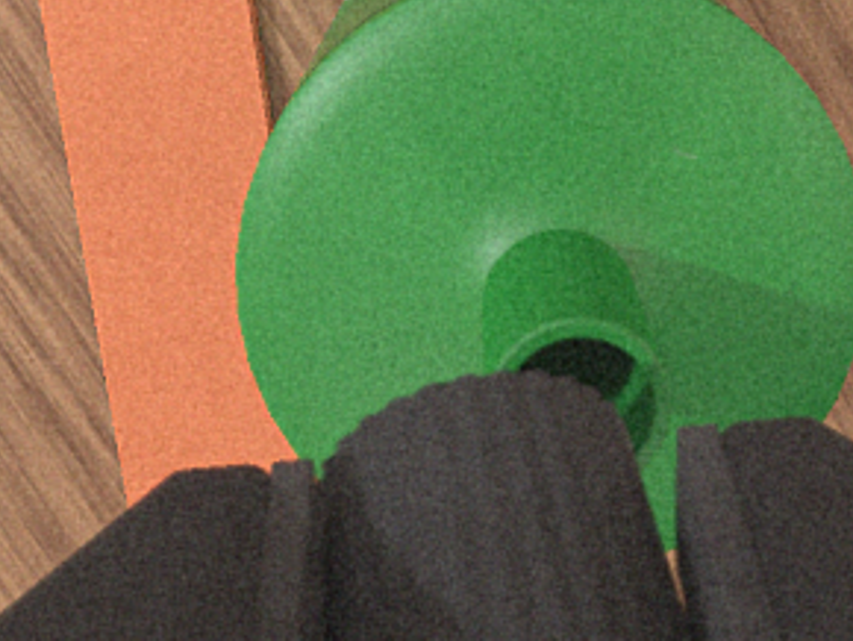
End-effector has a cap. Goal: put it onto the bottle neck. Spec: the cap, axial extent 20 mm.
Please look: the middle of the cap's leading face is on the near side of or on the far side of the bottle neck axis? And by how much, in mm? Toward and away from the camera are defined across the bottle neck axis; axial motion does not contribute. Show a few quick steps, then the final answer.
Leading end at (474, 475), bottle neck at (579, 409)
Gap along the axis ≈ 7.4 mm
Pushed straight on, it lands at (473, 410)
Its miss has a component of 10.8 px to the near side
Scale that way ≈ 15.42 px/mm
Offset = 10.8 / 15.42 = 0.7 mm
Answer: 0.7 mm to the near side

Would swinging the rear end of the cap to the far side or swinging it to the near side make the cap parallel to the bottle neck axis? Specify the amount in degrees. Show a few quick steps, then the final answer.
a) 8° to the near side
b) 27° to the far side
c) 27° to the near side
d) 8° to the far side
If it were straight, the cap would be seen about 30° from end-on
It's seen about 57° from end-on
Its rear end leans 57 - 30 = 27° to the far side, so its leading end points to the near side
Answer: c
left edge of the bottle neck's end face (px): (486, 420)
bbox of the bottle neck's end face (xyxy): [486, 320, 671, 497]
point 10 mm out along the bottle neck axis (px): (596, 499)
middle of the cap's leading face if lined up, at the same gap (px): (591, 473)
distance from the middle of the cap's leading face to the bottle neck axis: 6.5 mm
